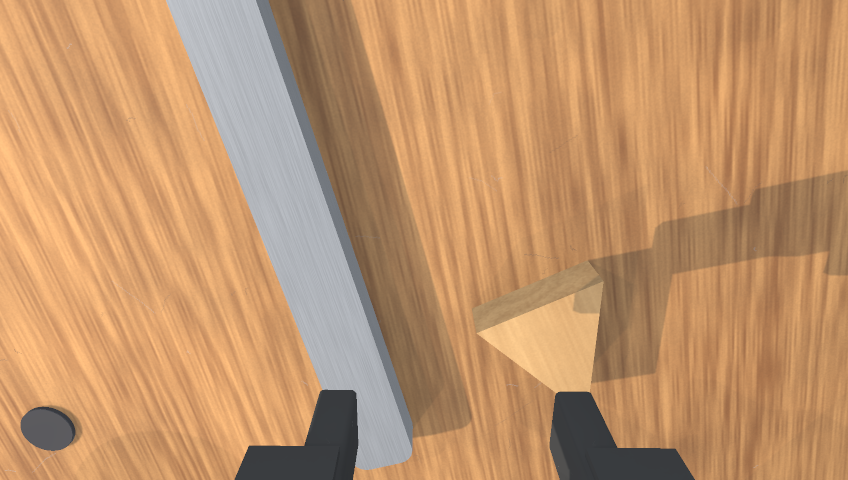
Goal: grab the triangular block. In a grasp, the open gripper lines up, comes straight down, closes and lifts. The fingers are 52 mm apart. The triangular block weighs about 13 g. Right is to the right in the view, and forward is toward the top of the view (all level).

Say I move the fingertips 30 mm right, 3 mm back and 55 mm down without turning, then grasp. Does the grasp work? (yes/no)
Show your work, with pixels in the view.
Open fingertips: [457, 323] and [598, 324]
Their height above the table: 8 mm
Way in: clear.
The fingers overlap it by 11 mm from their tips.
Width at the pads: 41 mm
Once gripped, the pads press on it head-on.
Weight: about 13 g
Center of mass: [549, 332], 6 mm horizontally from the middle of where it's gripped
The pads can hold that.
Answer: yes

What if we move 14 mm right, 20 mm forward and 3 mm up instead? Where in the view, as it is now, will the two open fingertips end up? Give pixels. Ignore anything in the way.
[407, 359] and [613, 361]

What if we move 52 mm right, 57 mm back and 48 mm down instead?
[510, 453] and [642, 454]

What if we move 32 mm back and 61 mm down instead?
[378, 381] and [508, 382]

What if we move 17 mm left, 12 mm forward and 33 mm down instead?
[315, 318] and [477, 319]

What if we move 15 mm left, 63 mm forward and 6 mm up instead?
[274, 195] and [511, 197]
